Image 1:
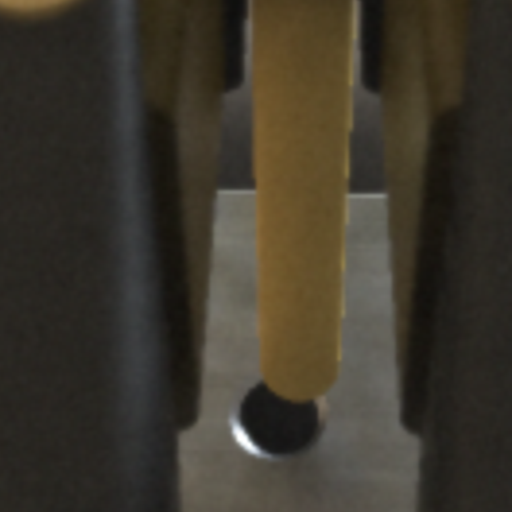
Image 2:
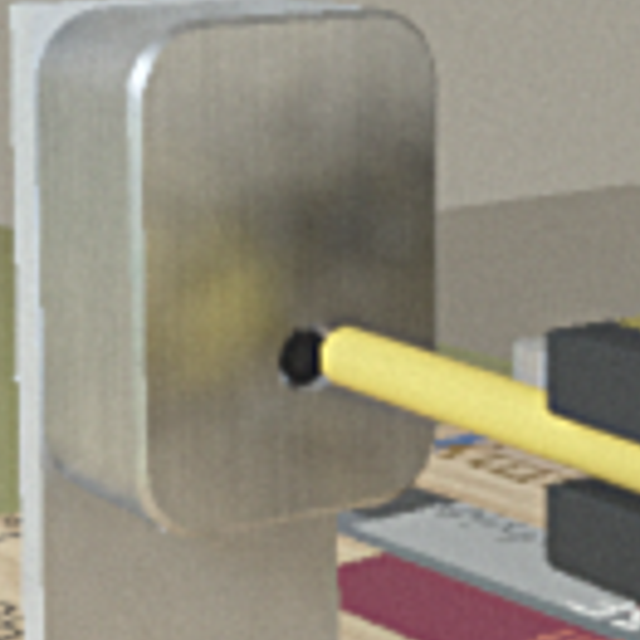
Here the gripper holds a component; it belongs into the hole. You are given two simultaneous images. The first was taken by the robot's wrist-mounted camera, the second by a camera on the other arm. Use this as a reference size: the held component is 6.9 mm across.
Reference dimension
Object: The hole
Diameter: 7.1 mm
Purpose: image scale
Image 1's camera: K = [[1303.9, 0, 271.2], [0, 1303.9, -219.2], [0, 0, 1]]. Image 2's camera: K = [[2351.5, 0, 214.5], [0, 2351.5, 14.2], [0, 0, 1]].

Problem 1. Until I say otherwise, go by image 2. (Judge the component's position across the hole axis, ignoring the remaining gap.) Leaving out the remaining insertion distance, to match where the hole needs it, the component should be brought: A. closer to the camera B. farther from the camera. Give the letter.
B
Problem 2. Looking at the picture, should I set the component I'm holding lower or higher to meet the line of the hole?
lower
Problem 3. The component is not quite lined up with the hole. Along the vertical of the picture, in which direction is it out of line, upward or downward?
Upward
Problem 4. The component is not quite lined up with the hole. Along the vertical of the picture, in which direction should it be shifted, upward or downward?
Downward
